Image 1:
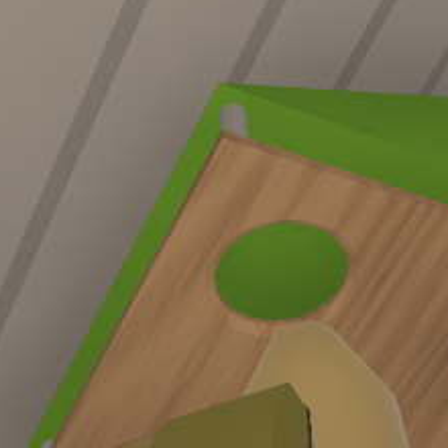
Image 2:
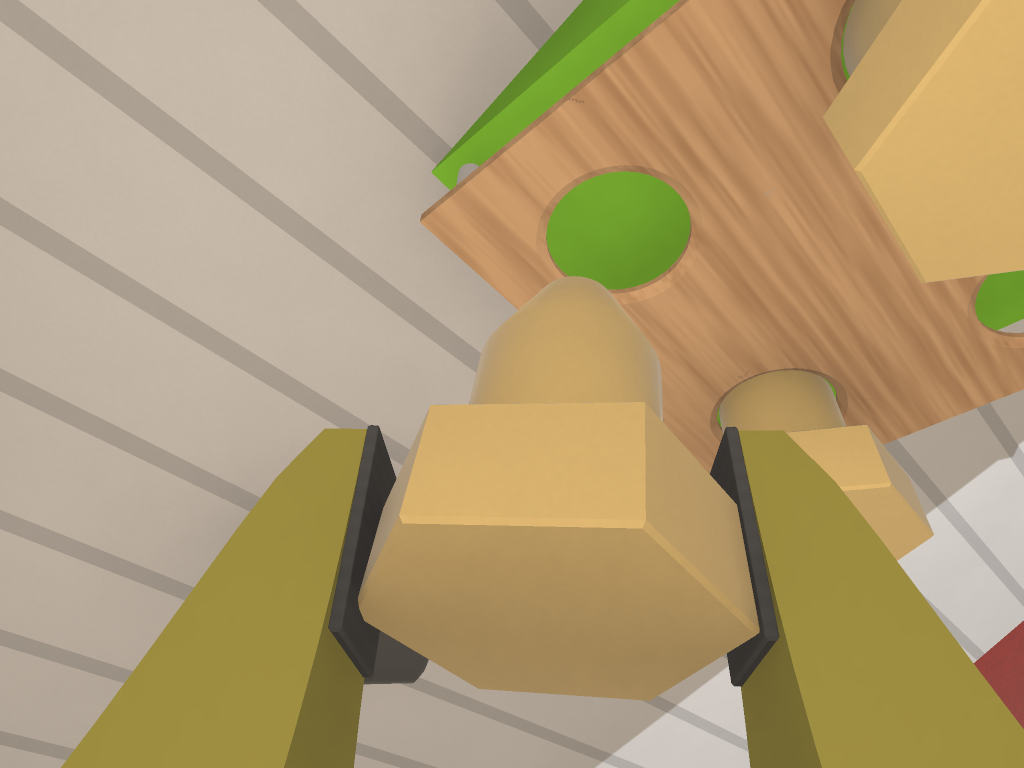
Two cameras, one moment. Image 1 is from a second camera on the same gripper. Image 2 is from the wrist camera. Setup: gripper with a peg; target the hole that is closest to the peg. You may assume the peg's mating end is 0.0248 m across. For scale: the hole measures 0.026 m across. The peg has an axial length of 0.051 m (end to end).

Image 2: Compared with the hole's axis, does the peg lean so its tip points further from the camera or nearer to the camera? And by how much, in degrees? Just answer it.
further, 1.3°
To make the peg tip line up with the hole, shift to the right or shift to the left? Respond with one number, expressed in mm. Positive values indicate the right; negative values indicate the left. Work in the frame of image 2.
+7.8
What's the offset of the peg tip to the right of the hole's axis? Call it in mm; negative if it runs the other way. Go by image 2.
-7.8
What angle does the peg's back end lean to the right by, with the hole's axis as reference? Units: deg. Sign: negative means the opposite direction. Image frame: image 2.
-4.9
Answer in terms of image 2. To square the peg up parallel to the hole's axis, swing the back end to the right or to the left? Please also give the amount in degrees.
right, 4.9°
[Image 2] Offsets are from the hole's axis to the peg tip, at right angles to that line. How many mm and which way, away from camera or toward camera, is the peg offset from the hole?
5.6 mm toward the camera.
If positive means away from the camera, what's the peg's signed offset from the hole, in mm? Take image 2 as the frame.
-5.6 mm
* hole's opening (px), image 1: [282, 280]
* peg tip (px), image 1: [304, 349]
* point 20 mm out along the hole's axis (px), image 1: [295, 369]
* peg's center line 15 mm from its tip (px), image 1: [316, 430]
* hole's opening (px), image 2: [618, 241]
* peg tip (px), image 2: [575, 307]
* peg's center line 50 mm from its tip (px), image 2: [544, 619]
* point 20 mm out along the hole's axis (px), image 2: [626, 313]
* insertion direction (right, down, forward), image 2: [0.04, -0.72, 0.69]
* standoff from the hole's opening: 24.2 mm
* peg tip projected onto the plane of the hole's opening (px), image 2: [572, 218]
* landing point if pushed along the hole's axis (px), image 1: [287, 241]
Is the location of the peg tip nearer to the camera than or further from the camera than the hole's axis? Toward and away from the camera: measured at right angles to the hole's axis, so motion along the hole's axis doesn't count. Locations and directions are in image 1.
nearer
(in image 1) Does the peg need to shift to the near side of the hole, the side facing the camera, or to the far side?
far
